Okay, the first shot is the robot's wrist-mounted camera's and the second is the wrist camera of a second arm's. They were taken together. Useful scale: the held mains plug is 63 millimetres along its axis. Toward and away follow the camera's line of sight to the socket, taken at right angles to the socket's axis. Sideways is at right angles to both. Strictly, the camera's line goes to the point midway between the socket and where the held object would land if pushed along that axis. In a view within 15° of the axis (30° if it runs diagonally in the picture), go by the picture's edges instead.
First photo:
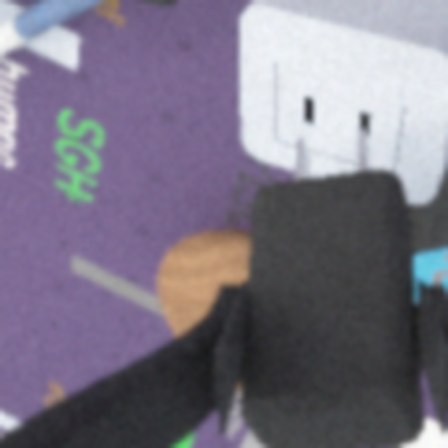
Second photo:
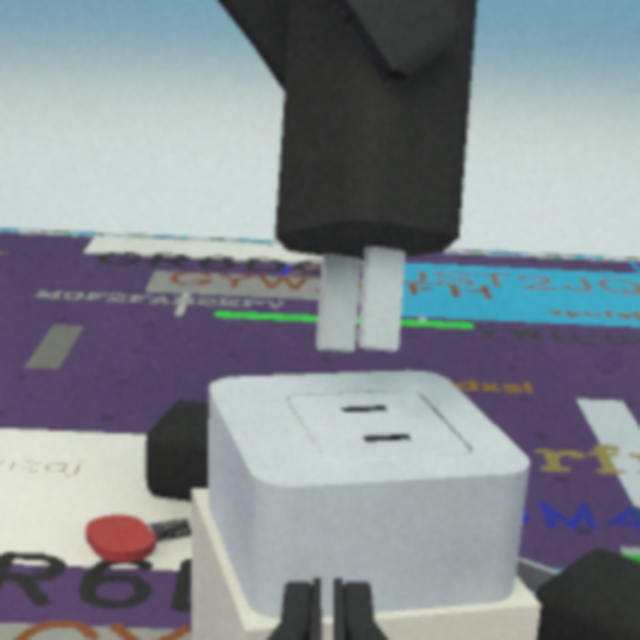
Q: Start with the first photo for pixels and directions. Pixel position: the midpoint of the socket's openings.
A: (336, 118)
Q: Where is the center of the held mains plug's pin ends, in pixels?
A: (333, 142)
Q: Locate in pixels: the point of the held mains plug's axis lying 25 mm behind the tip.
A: (333, 241)
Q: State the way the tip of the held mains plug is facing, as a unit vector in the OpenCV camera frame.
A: [0.00, -0.79, 0.61]
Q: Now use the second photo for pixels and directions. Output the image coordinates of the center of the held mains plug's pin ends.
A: (355, 350)
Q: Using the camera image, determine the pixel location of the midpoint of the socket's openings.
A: (375, 423)
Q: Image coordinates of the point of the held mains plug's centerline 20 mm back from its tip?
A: (365, 220)
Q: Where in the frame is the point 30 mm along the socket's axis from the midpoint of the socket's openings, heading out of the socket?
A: (388, 232)
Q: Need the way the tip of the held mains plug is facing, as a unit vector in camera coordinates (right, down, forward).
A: [-0.07, 1.00, 0.05]
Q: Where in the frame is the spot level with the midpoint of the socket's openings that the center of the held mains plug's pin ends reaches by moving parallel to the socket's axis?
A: (352, 416)
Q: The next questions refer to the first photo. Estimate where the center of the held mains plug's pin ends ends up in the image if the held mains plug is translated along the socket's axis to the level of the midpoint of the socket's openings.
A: (351, 111)
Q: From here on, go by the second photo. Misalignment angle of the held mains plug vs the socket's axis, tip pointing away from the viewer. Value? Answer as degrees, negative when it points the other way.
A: -21
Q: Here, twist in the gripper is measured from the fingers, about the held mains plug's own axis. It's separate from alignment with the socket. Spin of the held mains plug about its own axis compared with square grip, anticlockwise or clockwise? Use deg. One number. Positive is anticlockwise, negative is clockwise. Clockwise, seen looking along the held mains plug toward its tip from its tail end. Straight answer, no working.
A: 12
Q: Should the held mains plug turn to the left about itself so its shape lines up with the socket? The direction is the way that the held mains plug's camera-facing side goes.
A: Yes
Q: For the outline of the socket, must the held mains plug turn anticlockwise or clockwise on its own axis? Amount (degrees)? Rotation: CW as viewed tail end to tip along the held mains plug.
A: 15° clockwise
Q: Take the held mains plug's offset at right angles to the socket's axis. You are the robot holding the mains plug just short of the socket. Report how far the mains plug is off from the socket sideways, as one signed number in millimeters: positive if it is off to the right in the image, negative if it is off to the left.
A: -3.7 mm
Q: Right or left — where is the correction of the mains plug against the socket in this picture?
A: Right
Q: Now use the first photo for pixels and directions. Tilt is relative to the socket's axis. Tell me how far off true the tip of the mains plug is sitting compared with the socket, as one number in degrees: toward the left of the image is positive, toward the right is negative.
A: 21°
